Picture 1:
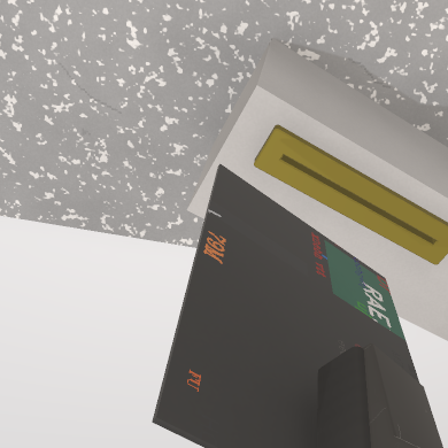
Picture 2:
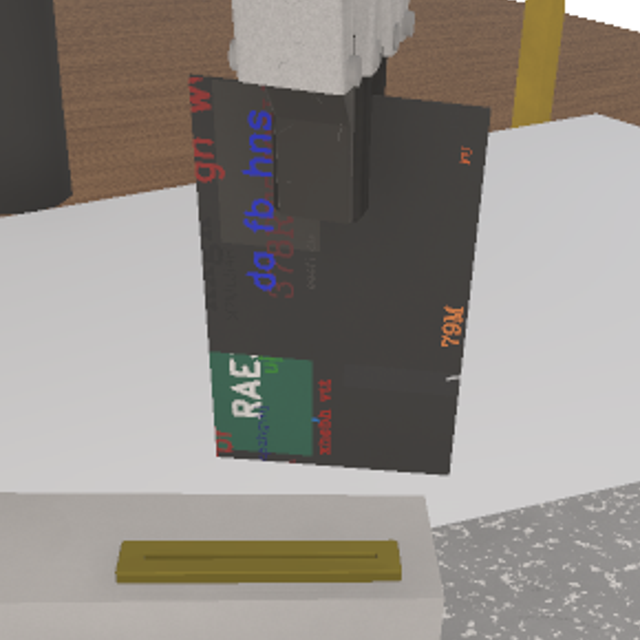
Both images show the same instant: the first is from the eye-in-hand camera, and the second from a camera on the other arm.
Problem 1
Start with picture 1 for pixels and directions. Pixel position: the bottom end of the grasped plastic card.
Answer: [306, 225]

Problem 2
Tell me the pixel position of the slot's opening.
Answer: [362, 202]

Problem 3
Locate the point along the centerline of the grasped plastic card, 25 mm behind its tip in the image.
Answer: [312, 273]

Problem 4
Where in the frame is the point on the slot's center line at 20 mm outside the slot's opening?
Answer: [365, 238]

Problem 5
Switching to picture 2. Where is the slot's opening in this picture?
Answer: [262, 555]

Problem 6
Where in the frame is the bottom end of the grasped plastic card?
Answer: [334, 465]

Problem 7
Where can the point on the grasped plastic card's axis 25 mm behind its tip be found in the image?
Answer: [336, 376]

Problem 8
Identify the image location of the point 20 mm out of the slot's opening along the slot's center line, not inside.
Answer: [261, 485]

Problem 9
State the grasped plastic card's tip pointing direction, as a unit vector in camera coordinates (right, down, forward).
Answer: [-0.11, 0.73, 0.68]

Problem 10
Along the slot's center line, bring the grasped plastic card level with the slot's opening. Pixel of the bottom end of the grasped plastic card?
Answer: [332, 549]

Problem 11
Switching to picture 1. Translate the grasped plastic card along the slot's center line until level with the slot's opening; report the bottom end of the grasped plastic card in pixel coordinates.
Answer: [309, 182]

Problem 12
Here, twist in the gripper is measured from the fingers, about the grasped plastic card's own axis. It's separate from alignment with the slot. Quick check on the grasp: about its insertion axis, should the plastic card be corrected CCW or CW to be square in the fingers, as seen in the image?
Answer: CW

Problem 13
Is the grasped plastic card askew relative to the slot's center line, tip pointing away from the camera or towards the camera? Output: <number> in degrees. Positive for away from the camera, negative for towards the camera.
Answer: +6

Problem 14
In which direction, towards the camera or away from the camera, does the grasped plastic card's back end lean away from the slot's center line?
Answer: Towards

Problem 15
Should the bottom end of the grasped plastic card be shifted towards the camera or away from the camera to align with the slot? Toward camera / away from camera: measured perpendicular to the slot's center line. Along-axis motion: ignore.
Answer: Away

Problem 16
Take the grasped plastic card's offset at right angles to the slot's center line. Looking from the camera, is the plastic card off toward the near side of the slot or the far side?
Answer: Near side

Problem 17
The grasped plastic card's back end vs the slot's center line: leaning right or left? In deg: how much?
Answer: 5° right

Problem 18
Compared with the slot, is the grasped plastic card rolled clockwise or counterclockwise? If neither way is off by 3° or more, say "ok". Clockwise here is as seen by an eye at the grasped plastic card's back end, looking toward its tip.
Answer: Clockwise

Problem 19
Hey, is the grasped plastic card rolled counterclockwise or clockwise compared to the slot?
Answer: Clockwise

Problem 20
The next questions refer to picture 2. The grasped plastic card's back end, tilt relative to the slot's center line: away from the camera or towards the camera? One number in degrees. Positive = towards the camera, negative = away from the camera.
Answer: +8
